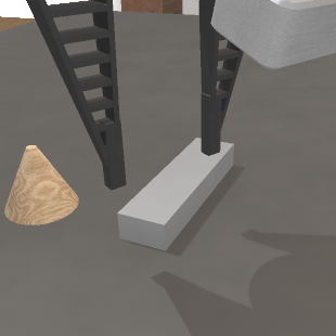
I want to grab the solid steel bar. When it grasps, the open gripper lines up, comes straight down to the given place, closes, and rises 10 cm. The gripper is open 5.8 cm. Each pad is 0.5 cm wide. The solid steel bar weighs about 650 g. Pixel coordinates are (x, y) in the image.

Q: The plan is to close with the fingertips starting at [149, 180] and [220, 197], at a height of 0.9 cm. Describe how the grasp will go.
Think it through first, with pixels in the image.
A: Way in: clear.
The fingers overlap it by 1.0 cm from their tips.
Width at the pads: 3.3 cm
Once gripped, the pads press on it head-on.
Weight: about 650 g
Center of mass: [183, 185], 0.3 cm horizontally from the middle of where it's gripped
The pads can hold that.
Answer: It's held firmly, and lifts cleanly.
